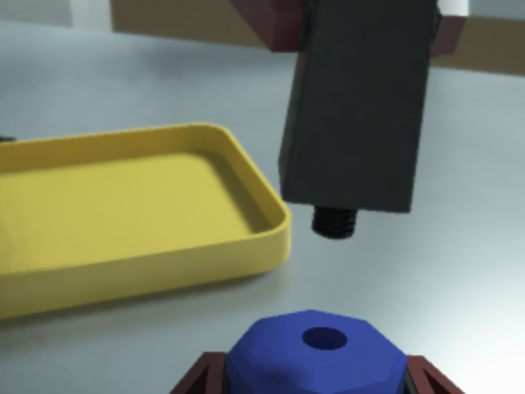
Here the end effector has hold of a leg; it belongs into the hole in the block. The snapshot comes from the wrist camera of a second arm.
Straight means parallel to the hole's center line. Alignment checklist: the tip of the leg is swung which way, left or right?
left
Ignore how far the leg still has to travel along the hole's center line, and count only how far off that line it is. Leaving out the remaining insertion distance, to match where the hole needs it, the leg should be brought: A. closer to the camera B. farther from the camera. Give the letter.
B
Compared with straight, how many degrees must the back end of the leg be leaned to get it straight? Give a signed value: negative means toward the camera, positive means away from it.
+4°
